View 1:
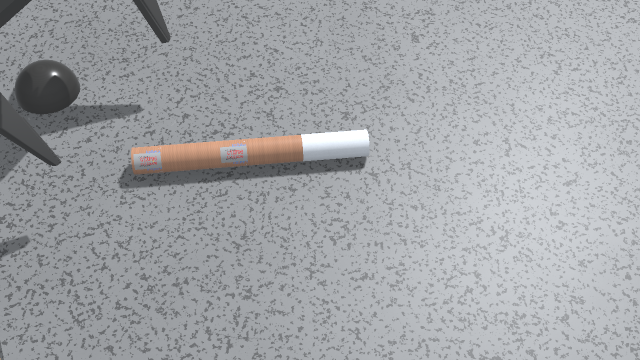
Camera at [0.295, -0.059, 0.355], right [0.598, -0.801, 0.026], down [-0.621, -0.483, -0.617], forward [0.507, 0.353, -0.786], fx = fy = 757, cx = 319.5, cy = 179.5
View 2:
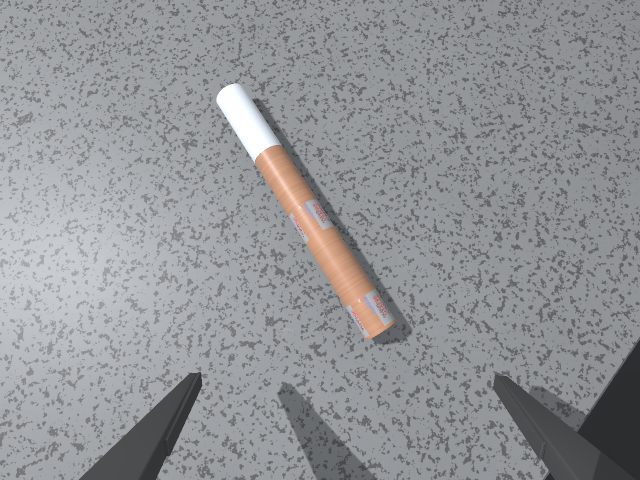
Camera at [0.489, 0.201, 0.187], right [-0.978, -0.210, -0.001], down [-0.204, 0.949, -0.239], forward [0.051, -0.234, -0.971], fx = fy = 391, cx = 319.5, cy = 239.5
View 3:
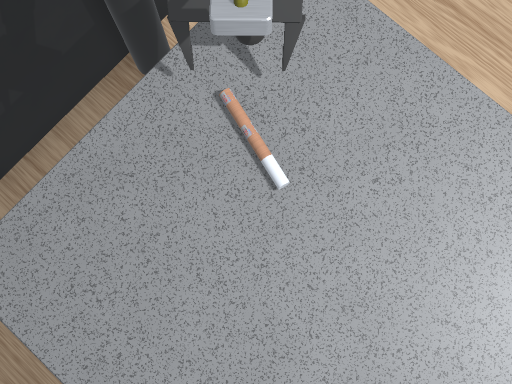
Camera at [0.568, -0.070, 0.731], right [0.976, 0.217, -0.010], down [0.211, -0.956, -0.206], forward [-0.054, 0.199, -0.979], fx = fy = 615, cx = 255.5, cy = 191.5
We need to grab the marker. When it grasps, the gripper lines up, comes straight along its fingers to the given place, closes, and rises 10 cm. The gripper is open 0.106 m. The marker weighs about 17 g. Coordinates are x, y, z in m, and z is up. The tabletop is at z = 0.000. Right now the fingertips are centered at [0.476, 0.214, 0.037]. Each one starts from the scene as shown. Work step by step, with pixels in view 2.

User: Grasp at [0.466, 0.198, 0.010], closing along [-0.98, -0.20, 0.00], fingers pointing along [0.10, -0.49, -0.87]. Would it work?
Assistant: Open fingertips: [252, 340] and [493, 342]
Their height above the table: 0.010 m
Way in: clear.
The fingers overlap it by 0.002 m from their tips.
They only catch its edge, so the first finger pushes it aside.
Answer: No

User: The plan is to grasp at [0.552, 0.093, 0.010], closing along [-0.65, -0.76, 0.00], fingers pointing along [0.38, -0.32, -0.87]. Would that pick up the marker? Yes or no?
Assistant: Open fingertips: [156, 155] and [326, 44]
Their height above the table: 0.010 m
Way in: clear.
The fingers overlap it by 0.009 m from their tips.
Width at the pads: 0.016 m
Once gripped, the pads press on it about 15° from head-on.
Weight: about 17 g
Center of mass: [299, 203]
The pads can hold that.
Answer: Yes

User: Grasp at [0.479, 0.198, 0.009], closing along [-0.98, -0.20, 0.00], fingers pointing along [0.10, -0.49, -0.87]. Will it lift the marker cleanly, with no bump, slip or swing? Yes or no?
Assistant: Open fingertips: [223, 333] and [463, 336]
Their height above the table: 0.009 m
Way in: clear.
The fingers overlap it by 0.005 m from their tips.
They only catch its edge, so the first finger pushes it aside.
Answer: No

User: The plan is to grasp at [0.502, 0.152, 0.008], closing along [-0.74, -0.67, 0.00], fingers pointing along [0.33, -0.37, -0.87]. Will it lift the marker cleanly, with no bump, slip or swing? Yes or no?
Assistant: Open fingertips: [214, 283] and [408, 176]
Their height above the table: 0.008 m
Way in: clear.
The fingers overlap it by 0.010 m from their tips.
Width at the pads: 0.015 m
Once gripped, the pads press on it head-on.
Weight: about 17 g
Center of mass: [299, 203]
The pads can hold that.
Answer: Yes

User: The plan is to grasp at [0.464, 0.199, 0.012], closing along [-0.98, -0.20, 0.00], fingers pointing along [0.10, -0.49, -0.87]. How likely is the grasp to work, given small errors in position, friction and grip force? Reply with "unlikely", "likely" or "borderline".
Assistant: Open fingertips: [254, 344] and [499, 346]
Their height above the table: 0.012 m
Way in: clear.
Between the pads: nothing. They close 0.001 m short of it.
Answer: unlikely

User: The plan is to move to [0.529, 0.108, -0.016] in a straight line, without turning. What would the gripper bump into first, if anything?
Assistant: Path of the gripper's tip: [347, 380] to [284, 156]
Height above the table: 0.037 m to -0.016 m
After 0.088 m, a finger hits the table at [406, 214].
Answer: The table
